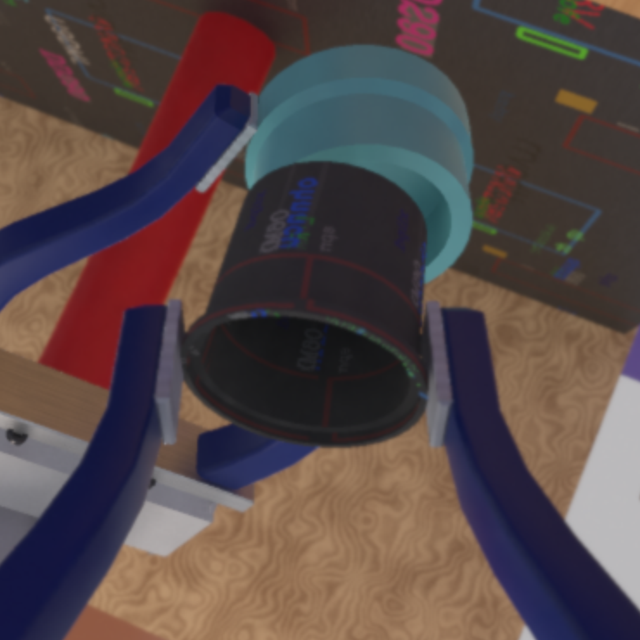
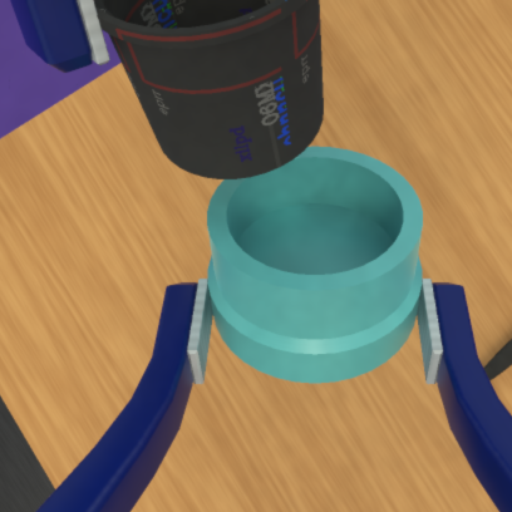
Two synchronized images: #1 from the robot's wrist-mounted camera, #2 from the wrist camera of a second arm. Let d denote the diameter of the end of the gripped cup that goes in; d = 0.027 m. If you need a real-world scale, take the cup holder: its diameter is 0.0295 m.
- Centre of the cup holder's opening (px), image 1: (360, 229)
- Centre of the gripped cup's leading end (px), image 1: (332, 229)
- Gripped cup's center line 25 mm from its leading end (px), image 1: (303, 373)
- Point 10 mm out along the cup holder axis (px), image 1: (362, 275)
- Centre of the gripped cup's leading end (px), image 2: (239, 116)
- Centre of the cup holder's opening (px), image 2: (314, 211)
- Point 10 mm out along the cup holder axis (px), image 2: (314, 162)
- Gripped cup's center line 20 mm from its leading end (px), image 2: (212, 2)
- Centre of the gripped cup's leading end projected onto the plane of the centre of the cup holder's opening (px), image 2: (245, 181)
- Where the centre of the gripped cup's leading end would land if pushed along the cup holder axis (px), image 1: (331, 167)
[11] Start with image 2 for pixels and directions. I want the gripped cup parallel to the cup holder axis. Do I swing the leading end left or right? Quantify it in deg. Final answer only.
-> Left, 6 degrees
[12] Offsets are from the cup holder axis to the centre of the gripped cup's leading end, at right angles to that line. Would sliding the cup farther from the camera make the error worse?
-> Yes
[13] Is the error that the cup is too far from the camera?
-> Yes
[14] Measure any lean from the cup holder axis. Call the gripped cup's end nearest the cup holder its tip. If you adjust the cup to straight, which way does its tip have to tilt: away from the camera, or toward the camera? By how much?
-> Toward the camera, 8 degrees
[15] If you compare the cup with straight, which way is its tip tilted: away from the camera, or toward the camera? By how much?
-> Away from the camera, 8 degrees
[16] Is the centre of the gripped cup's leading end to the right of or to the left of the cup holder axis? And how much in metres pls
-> Left, 0.0115 m
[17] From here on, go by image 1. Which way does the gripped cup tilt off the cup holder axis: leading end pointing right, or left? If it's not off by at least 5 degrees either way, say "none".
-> Right
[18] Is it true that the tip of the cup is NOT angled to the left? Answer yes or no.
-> yes
